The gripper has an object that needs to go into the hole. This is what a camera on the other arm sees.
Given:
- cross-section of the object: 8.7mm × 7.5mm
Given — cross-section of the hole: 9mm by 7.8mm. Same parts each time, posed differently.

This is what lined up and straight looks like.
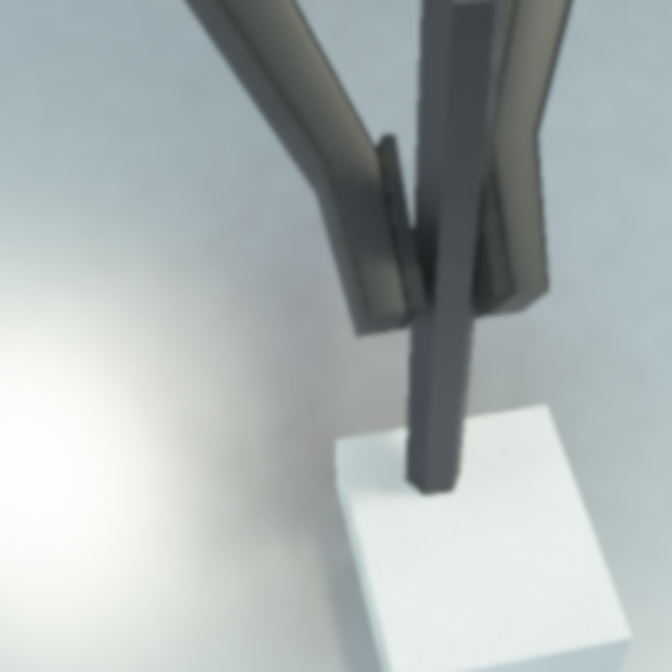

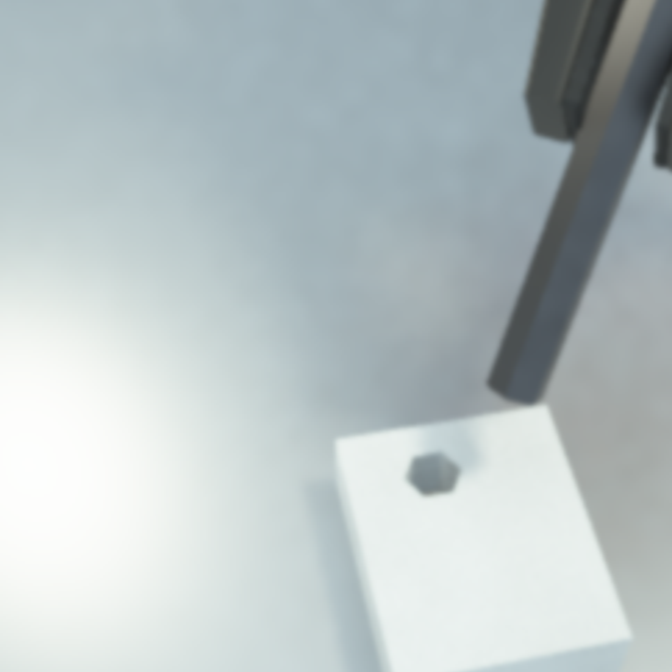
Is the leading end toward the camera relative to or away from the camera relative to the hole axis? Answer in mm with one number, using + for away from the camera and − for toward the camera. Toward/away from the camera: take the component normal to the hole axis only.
3.1
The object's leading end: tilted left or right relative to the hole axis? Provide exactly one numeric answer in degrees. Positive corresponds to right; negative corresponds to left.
-14
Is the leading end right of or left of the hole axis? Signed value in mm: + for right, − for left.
10.3
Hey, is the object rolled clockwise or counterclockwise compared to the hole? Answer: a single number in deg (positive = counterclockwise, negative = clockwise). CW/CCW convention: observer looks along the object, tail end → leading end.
-12

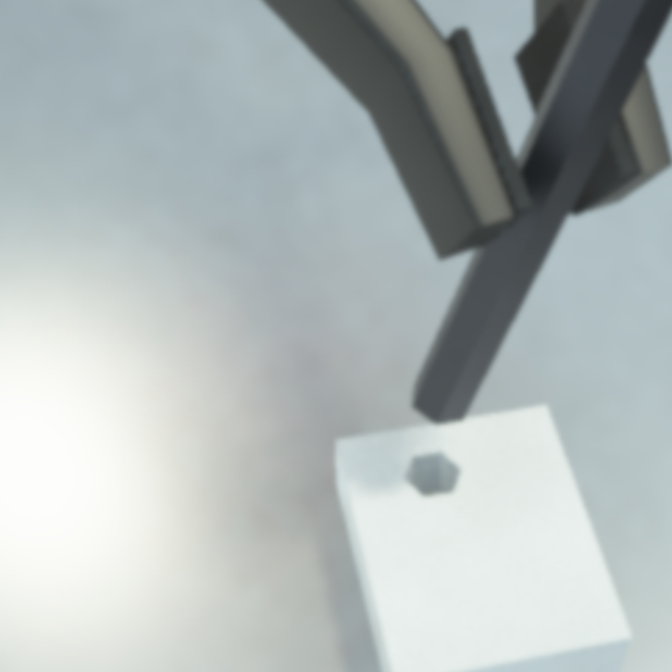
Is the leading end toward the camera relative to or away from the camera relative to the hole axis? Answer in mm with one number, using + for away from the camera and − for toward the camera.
-0.1
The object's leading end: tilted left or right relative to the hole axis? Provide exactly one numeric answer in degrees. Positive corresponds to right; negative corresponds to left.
-16
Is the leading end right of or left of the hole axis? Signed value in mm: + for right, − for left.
0.0
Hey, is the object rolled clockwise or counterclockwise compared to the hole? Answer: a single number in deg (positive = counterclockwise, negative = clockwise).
12

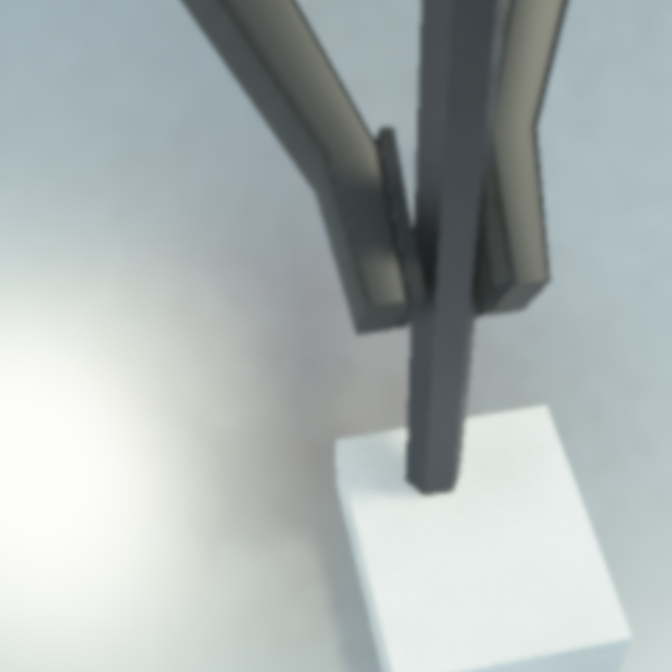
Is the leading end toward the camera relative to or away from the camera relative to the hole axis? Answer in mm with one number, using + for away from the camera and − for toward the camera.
-0.1
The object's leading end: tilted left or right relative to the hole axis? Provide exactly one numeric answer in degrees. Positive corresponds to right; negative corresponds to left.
0
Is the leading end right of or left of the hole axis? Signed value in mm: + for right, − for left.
0.0
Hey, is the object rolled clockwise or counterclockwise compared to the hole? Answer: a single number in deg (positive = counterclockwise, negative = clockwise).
0

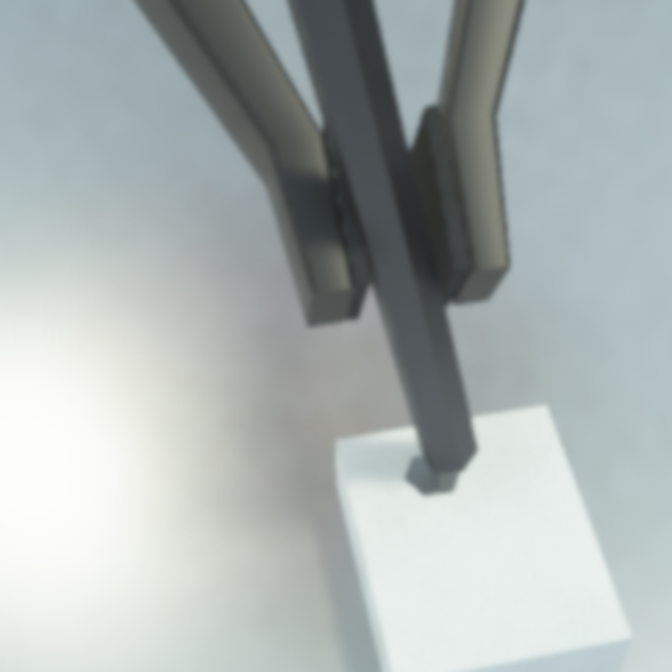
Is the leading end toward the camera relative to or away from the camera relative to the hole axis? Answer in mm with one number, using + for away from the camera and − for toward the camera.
2.3
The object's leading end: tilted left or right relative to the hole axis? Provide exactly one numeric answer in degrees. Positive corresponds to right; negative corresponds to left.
12
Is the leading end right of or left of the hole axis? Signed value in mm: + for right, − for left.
2.4
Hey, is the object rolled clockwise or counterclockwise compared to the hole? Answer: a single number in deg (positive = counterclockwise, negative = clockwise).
-16

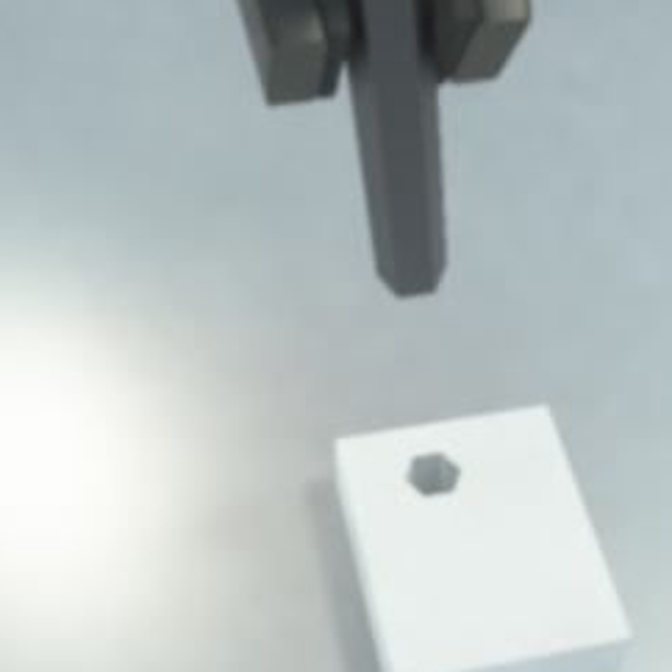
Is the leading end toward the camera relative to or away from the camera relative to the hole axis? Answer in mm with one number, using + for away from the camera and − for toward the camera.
-2.1
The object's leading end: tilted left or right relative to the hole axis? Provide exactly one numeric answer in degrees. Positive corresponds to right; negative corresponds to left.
4
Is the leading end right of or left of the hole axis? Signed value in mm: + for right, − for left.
-4.1
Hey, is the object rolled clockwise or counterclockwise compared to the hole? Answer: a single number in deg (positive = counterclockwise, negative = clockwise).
-4

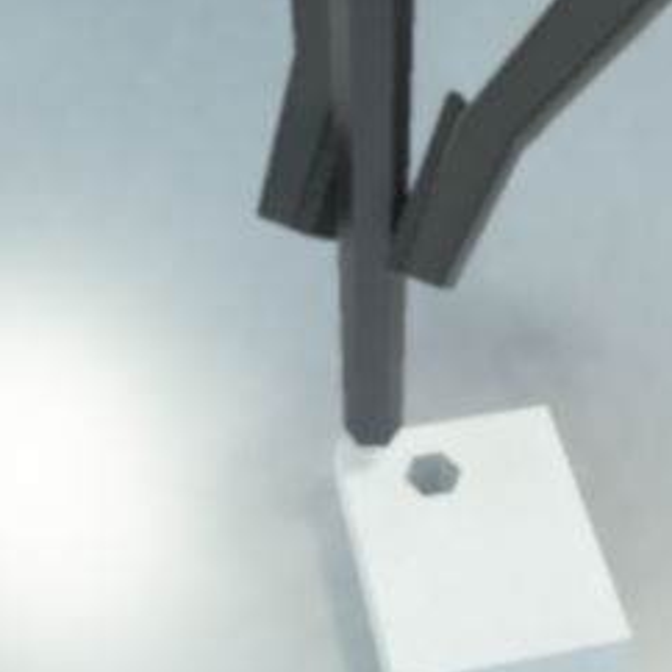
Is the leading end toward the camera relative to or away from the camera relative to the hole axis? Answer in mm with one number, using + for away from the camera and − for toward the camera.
3.3
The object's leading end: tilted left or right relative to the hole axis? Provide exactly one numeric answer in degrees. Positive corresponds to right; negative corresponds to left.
0
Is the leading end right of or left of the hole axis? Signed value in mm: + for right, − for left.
-9.1
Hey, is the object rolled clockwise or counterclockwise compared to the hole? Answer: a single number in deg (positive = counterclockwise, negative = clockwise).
-13

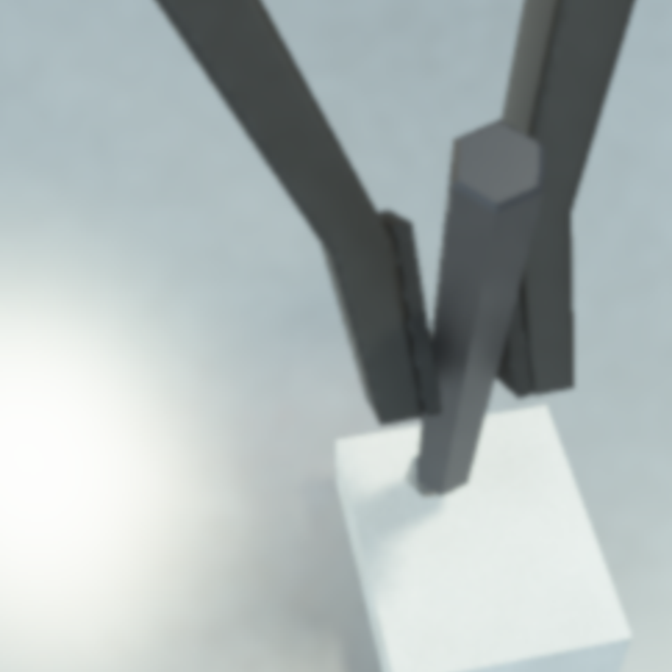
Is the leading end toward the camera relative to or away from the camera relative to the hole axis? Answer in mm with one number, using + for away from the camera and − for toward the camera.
-3.9
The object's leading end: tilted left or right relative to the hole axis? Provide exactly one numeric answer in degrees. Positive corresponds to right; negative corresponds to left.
-2
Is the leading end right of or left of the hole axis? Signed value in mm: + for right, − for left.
1.3
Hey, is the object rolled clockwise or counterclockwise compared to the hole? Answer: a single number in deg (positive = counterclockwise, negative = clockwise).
15
